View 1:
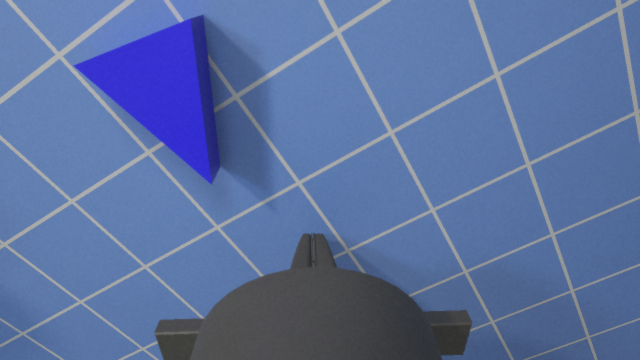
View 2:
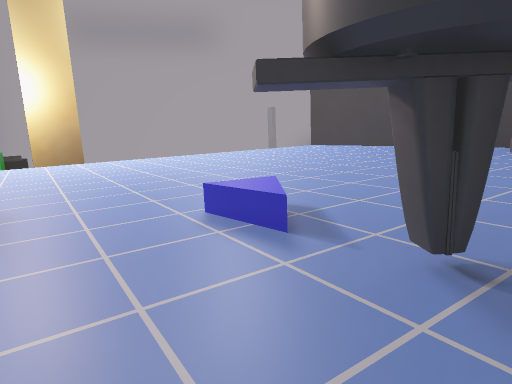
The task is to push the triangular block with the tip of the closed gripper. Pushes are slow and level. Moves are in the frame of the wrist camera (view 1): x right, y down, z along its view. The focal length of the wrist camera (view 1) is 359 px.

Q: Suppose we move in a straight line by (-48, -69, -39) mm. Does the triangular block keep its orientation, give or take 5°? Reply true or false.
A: true

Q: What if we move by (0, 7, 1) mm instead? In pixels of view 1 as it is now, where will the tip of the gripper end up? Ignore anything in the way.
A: (313, 258)
